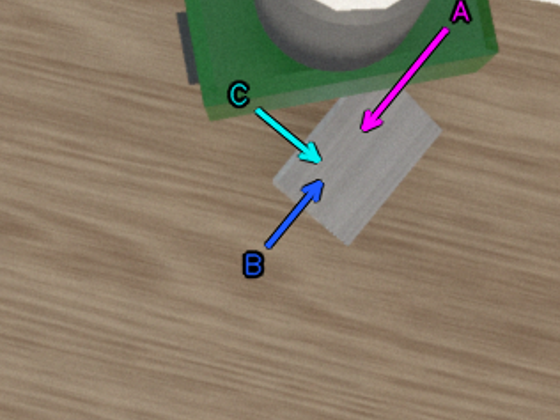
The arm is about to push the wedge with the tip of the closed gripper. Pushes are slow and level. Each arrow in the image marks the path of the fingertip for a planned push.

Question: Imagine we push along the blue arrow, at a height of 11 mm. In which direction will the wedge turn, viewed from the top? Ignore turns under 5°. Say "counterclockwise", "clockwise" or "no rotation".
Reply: no rotation
